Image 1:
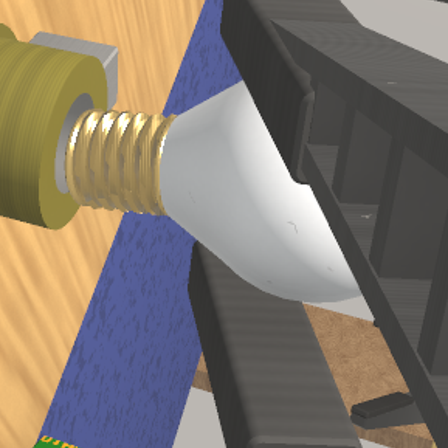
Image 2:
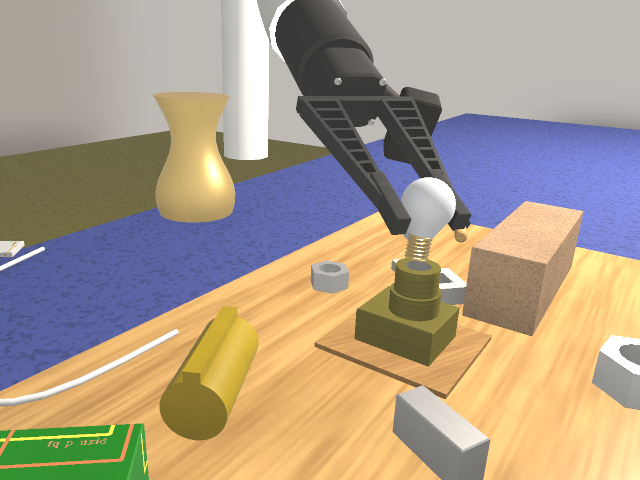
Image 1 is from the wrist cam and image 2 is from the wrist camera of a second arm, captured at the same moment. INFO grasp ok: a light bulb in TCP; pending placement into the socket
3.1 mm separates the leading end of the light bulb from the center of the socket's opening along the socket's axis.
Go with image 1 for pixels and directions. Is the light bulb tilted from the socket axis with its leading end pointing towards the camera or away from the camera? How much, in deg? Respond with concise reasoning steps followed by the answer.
If it were straight, the light bulb would be seen about 72° from end-on
It's seen about 64° from end-on
Its tail end leans 72 - 64 = 8° towards the camera, so its leading end points away from the camera
Final answer: away, 8°
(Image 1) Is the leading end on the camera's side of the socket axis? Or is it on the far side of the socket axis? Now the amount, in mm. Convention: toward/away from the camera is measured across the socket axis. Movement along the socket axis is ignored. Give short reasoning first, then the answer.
Image 1: leading end at (86, 157), socket at (75, 143)
Image 2: leading end at (415, 258), socket at (418, 265)
Let g be the gap along the axis, d the offset away from image 1's camera, and s the offset downward in image 1
s ≈ 1.6 mm
In image 1 it looks 1.9 mm out along the axis: 0.95 g + 0.32 d = 1.9
In image 2 it looks 4.0 mm out along the axis: 0.93 g - 0.38 d - 0.04 s = 4.0
Solving: g = 3.1 mm, d = -3.2 mm
Final answer: camera's side, 3.2 mm
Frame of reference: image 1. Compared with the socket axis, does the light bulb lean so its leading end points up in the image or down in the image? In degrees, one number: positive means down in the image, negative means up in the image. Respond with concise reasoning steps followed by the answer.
Leading end at (86, 157)
20 mm back along its center line: (223, 170)
If it were straight, that would be at (225, 190)
The difference has a component of 18.9 px up in the image
At about 7.63 px/mm, that's 18.9 / 7.63 = 2.5 mm
Its tail end leans asin(2.5 / 20) = 7° that way, so its leading end points down in the image
Final answer: 7
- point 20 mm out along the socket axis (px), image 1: (210, 175)
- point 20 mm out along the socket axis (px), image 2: (422, 232)
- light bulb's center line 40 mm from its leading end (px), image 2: (431, 190)
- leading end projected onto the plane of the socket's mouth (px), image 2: (415, 263)
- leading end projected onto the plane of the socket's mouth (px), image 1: (65, 152)
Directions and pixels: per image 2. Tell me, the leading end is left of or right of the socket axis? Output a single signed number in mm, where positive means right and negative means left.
-1.9
